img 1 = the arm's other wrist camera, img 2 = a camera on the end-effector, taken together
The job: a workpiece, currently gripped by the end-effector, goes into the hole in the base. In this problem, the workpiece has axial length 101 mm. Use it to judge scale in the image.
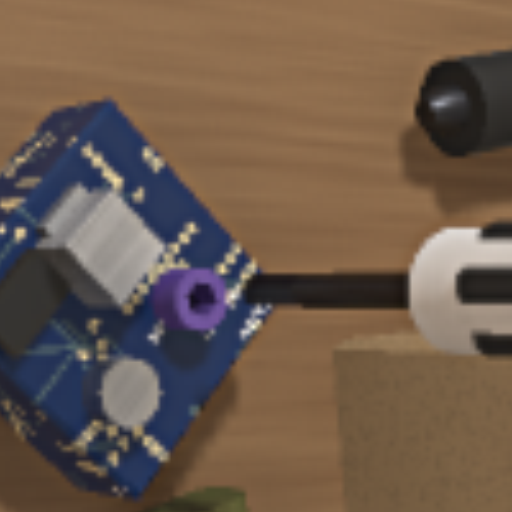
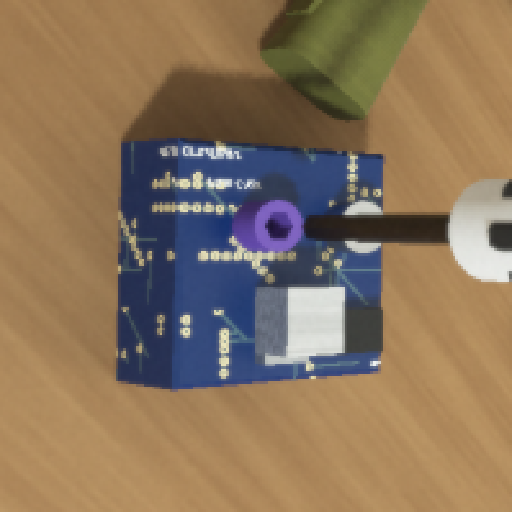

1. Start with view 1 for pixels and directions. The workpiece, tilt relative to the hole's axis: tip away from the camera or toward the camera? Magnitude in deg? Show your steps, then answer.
Tip at (253, 290)
30 mm back along its center line: (430, 290)
If it were straight, that would be at (431, 289)
The difference has a component of 1.6 px toward the camera
At about 8.21 px/mm, that's 1.6 / 8.21 = 0.2 mm
Its rear end leans asin(0.2 / 30) = 0° that way
=> 0 degrees
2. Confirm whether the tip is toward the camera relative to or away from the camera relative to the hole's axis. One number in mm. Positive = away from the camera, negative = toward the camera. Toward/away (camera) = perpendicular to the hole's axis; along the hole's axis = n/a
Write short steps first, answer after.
View 1: tip at (253, 290), hole at (202, 299)
View 2: tip at (313, 227), hole at (279, 226)
Let g be the gap along the axis, d the offset away from view 1's camera, and s the offset downward in view 1
s ≈ -0.9 mm
In view 1 it looks 5.5 mm out along the axis: 0.53 g + 0.85 d = 5.5
In view 2 it looks 4.1 mm out along the axis: 0.52 g - 0.56 d + 0.64 s = 4.1
Solving: g = 9.5 mm, d = 0.5 mm
=> 0.5
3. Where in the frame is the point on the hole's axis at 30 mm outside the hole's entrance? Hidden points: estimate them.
(364, 299)
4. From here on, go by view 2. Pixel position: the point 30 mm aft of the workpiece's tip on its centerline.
(467, 229)
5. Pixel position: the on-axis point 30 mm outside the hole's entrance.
(421, 227)
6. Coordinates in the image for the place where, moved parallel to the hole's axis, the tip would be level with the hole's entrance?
(271, 227)
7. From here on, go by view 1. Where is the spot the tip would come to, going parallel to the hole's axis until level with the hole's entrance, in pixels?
(206, 291)
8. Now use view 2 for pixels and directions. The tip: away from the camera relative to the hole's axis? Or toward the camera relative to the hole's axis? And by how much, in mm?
Toward, 1.1 mm
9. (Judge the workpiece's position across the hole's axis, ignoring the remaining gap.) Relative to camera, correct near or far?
Far
